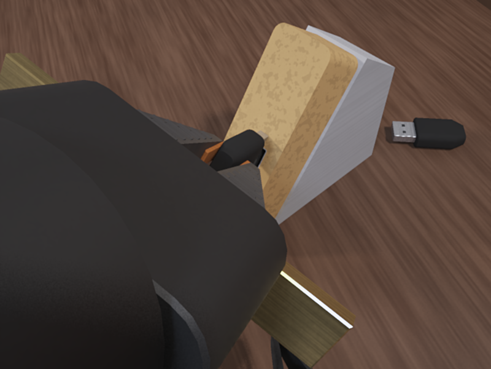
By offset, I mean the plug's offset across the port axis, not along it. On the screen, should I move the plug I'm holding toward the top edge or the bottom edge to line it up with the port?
bottom
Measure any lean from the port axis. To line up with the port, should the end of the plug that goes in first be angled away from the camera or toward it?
toward
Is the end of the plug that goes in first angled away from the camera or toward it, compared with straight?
away
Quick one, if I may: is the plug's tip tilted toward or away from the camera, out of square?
Away
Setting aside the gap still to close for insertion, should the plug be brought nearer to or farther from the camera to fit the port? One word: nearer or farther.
farther
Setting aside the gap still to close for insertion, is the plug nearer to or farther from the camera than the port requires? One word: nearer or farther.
nearer
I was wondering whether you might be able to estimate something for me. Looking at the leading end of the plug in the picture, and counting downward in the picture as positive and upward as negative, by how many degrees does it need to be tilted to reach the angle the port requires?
+13°
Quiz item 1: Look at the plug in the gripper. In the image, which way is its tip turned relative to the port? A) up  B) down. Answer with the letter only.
A
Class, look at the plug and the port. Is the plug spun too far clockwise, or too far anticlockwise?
clockwise
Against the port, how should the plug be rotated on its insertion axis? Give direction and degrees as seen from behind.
Anticlockwise 7°
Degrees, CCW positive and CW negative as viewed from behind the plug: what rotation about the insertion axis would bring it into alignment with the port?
7°
